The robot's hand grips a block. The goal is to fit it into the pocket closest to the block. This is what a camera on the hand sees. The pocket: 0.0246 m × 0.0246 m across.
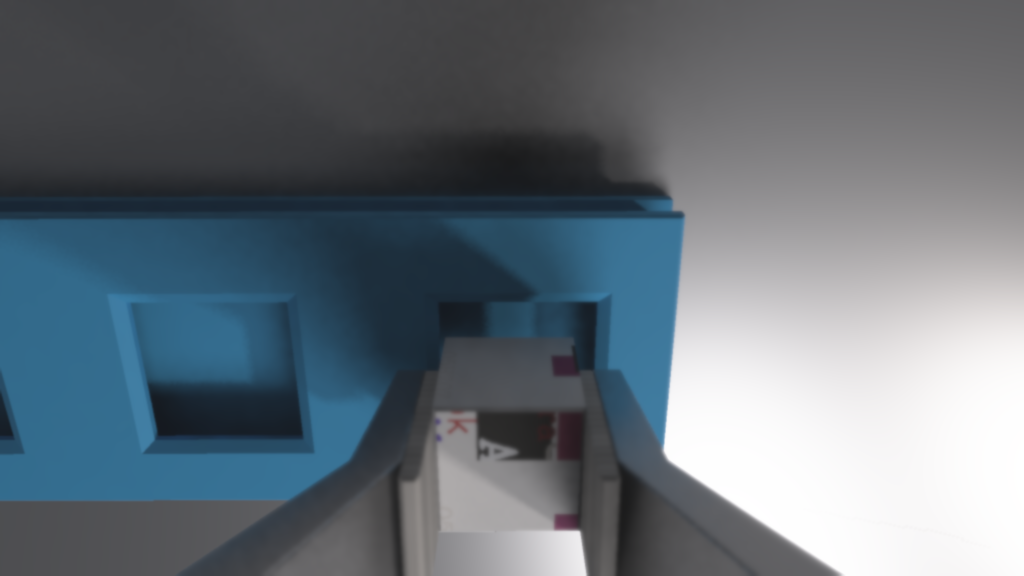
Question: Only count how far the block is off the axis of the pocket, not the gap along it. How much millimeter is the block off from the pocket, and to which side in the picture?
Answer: 1.3 mm to the left
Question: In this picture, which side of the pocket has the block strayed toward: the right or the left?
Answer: It has strayed toward the left.
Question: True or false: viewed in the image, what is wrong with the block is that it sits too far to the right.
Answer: False
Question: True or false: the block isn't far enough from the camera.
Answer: False
